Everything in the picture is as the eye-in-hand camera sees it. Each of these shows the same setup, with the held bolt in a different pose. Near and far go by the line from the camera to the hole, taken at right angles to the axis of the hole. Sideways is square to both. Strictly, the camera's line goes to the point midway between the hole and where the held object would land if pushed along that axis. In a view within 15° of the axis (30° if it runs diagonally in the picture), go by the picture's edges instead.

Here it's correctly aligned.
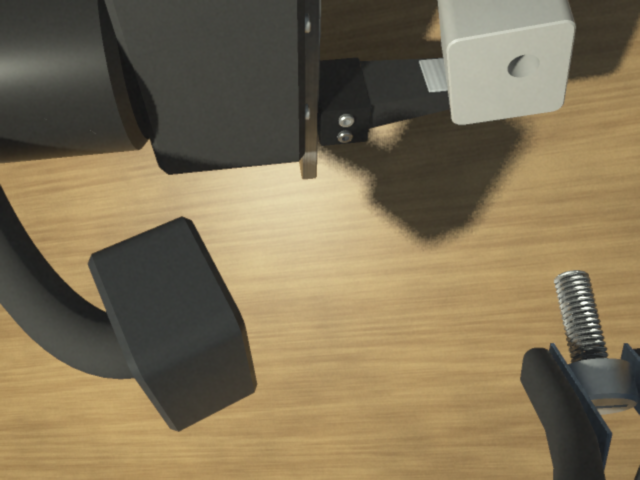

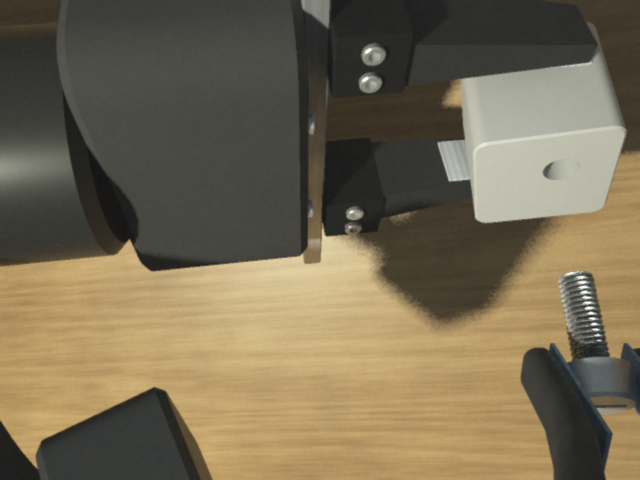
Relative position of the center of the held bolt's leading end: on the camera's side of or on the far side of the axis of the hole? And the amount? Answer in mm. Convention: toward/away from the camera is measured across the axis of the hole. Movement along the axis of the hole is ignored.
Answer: Far side, 4.9 mm

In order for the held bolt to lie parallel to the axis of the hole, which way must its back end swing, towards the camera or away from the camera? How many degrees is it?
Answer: Away, 2 degrees

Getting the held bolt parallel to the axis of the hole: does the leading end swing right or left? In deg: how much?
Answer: Left, 1 degree

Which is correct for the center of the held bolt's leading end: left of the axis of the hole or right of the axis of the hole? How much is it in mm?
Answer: Left, 2.2 mm

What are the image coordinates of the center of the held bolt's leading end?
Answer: (575, 277)

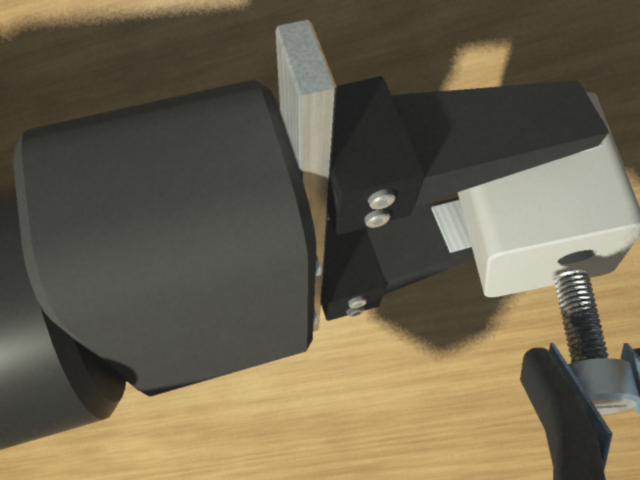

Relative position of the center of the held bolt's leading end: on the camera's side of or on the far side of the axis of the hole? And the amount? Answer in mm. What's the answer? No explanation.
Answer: Camera's side, 1.6 mm

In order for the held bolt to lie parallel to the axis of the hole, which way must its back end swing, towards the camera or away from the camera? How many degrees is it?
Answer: Away, 10 degrees

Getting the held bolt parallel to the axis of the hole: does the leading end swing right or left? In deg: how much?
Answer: Left, 4 degrees

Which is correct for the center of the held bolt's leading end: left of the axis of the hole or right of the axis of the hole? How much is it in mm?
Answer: Left, 2.5 mm

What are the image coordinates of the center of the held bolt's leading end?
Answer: (571, 277)

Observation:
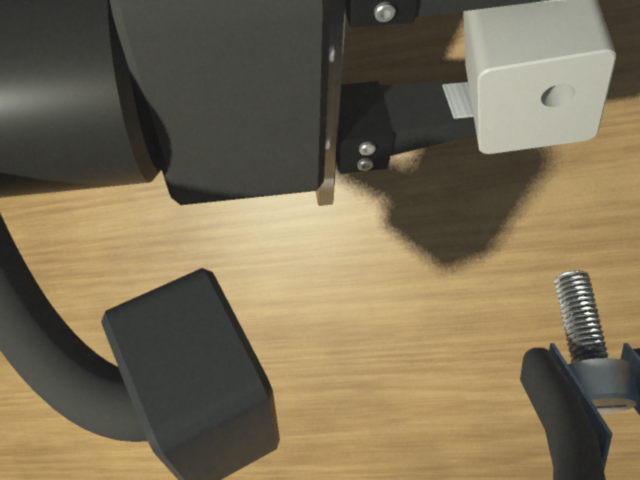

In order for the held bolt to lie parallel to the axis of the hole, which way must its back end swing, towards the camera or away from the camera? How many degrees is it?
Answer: 0 degrees

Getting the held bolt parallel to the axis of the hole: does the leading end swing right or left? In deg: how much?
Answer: 0 degrees

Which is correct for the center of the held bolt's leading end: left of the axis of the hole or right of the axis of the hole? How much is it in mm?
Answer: Left, 6.9 mm

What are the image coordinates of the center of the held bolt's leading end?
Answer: (571, 277)

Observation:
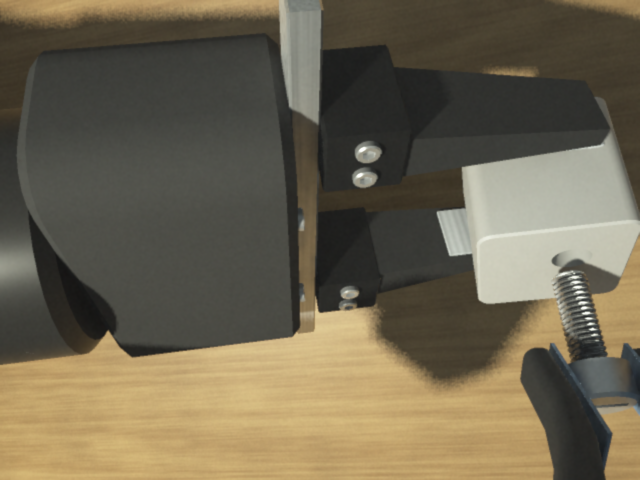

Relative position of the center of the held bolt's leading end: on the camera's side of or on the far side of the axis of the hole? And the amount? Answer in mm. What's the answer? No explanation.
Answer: Far side, 3.6 mm

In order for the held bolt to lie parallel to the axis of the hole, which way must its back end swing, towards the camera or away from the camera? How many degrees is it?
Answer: Away, 1 degree

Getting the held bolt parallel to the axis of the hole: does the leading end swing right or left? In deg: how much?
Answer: Right, 1 degree

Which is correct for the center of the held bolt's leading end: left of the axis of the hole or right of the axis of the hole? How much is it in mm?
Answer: Left, 1.6 mm

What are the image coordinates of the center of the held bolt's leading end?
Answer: (568, 277)

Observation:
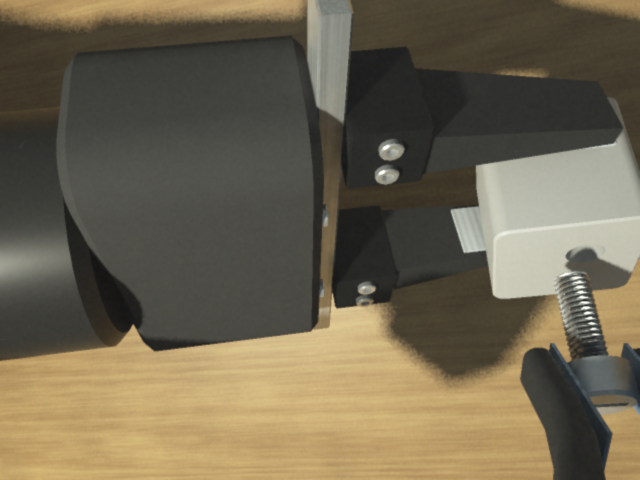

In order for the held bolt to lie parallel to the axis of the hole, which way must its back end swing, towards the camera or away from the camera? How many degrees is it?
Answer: Away, 3 degrees

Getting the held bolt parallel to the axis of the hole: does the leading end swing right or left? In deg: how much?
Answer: Right, 1 degree

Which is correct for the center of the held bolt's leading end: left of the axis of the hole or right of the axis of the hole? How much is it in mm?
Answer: Left, 4.4 mm

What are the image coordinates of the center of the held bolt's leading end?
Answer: (570, 278)

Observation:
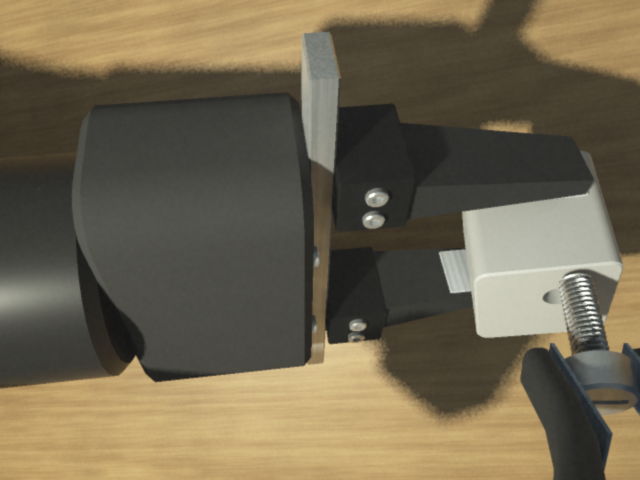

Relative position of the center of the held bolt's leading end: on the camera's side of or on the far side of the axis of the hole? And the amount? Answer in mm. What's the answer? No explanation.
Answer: Camera's side, 9.9 mm

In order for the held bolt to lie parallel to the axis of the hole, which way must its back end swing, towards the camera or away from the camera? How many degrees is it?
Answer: Away, 6 degrees

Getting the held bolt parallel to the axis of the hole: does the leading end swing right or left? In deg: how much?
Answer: Left, 1 degree

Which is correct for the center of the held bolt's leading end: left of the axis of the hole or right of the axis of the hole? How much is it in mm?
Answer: Right, 4.0 mm

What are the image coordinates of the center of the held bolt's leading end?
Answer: (575, 281)

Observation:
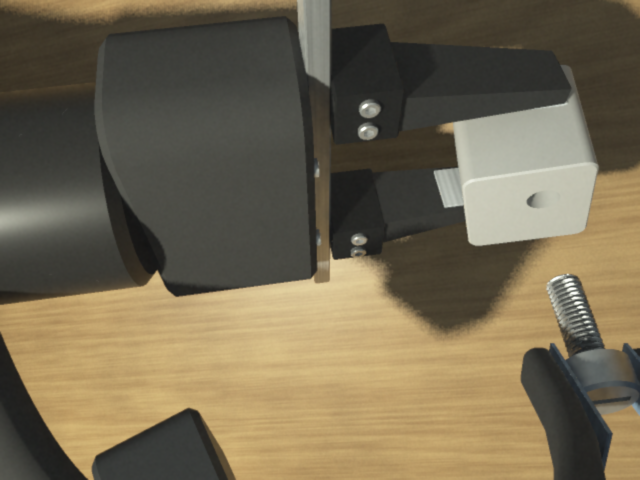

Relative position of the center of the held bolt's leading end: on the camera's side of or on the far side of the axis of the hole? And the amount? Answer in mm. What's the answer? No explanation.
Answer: Camera's side, 10.1 mm

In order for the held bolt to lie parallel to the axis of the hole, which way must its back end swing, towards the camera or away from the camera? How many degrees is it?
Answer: Away, 9 degrees

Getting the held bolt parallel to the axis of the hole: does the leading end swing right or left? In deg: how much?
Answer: Right, 6 degrees

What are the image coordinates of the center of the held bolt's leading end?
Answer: (562, 283)
